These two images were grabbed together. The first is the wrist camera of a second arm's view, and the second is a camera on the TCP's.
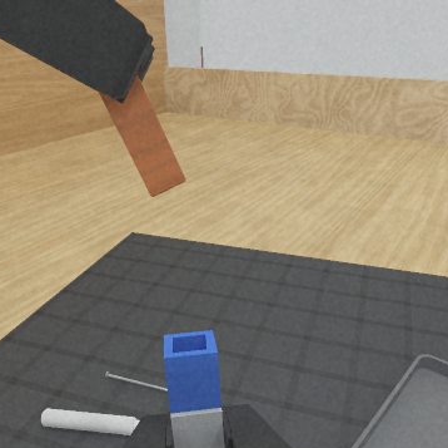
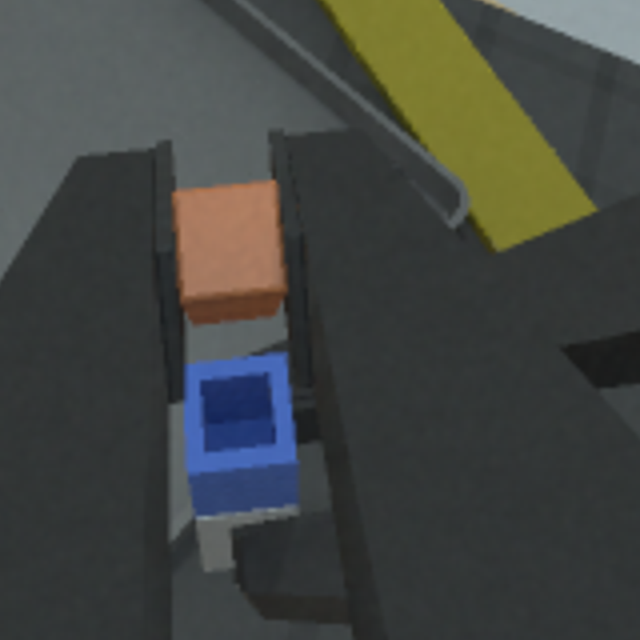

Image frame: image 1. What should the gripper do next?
Swing the held square peg's back end 21° right, pivoting on its tip. Move the held square peg 1.2 mm right. Then push it straight in.
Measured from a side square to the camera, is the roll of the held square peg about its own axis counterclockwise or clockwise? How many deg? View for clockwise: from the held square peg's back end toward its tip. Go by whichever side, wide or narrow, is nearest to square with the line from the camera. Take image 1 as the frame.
Clockwise, 2°
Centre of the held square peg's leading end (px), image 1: [169, 187]
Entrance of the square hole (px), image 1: [189, 343]
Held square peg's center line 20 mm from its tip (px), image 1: [128, 102]
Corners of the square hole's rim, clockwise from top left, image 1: [172, 337], [205, 334], [207, 349], [172, 352]
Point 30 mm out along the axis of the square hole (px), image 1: [179, 234]
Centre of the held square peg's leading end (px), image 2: [230, 278]
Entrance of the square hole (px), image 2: [237, 411]
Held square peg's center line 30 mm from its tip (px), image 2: [229, 249]
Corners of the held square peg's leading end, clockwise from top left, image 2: [186, 240], [266, 231], [275, 316], [192, 326]
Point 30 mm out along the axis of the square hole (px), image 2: [229, 313]
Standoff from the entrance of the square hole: 41.5 mm
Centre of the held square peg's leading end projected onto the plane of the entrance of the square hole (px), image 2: [242, 421]
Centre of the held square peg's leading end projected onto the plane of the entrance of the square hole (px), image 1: [185, 344]
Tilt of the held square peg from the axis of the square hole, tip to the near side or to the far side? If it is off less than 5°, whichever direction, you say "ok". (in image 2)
Far side
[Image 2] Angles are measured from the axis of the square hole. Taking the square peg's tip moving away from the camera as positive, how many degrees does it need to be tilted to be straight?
-21°
